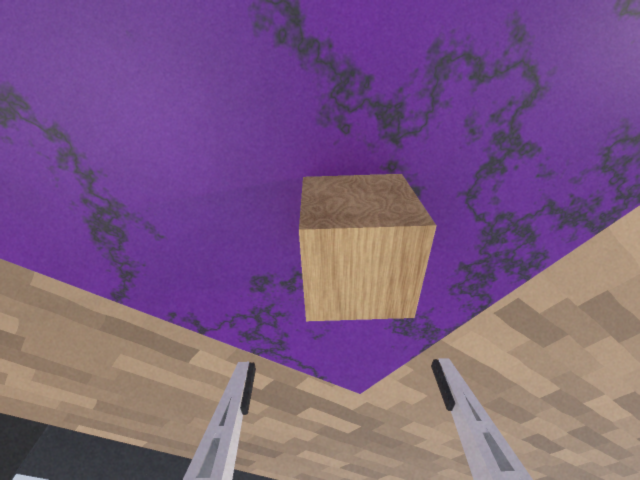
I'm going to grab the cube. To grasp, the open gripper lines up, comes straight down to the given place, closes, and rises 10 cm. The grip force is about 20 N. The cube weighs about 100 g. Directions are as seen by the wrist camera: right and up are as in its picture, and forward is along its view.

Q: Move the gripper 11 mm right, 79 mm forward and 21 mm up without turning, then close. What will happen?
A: The fingers miss it, and close on air.

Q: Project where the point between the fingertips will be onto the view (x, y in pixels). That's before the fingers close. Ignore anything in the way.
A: [350, 278]

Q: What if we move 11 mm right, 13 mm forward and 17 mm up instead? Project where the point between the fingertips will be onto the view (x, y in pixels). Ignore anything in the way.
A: [366, 310]

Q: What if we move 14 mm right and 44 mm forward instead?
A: [364, 327]

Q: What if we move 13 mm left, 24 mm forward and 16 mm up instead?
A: [312, 305]

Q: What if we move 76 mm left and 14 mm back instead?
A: [113, 381]

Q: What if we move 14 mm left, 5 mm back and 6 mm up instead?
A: [304, 352]

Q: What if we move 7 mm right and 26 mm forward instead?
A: [354, 339]

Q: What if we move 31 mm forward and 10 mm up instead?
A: [338, 315]
